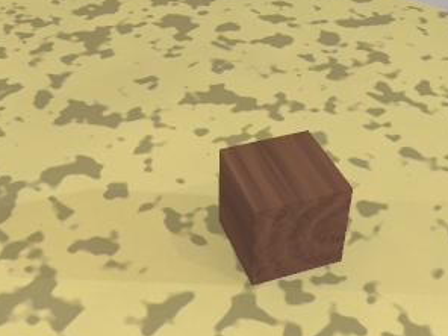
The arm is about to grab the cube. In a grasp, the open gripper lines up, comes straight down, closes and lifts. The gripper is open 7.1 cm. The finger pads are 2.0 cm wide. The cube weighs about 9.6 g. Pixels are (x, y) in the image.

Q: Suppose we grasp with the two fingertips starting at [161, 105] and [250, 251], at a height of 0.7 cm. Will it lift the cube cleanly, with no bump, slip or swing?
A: No
